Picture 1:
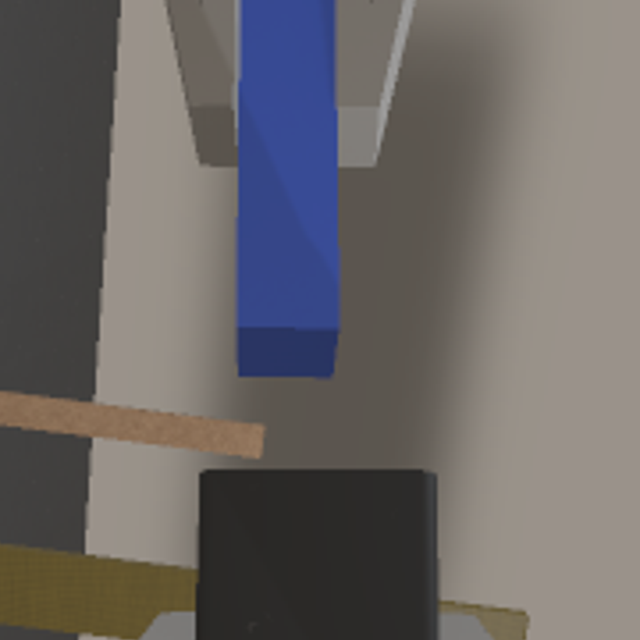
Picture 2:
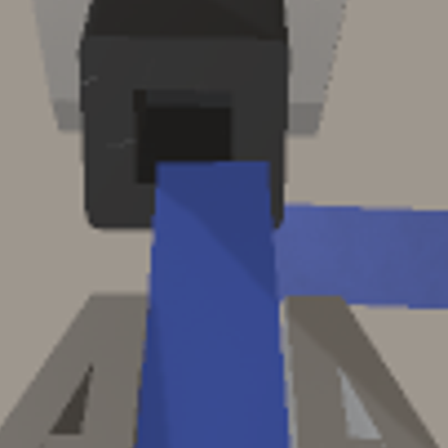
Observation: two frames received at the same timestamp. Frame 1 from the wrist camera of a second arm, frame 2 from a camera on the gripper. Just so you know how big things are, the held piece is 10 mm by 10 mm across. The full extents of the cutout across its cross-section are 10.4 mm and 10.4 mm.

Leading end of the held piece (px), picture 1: (286, 353)
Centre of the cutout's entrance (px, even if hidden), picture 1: (318, 512)
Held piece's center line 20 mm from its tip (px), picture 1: (286, 179)
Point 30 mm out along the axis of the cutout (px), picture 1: (319, 239)
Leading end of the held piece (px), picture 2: (214, 212)
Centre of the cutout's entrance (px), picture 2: (184, 138)
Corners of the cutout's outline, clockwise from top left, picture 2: (133, 89), (235, 91), (233, 185), (135, 183)
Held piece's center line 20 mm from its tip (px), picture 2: (215, 321)
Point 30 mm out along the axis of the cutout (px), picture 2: (175, 278)
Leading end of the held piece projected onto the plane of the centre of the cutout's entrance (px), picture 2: (216, 139)
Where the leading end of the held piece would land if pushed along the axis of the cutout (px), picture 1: (284, 512)
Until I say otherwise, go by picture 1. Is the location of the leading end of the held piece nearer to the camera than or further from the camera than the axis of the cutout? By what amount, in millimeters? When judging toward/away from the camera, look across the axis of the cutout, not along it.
0.1 mm further
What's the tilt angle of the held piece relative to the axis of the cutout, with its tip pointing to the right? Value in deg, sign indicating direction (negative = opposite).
+1
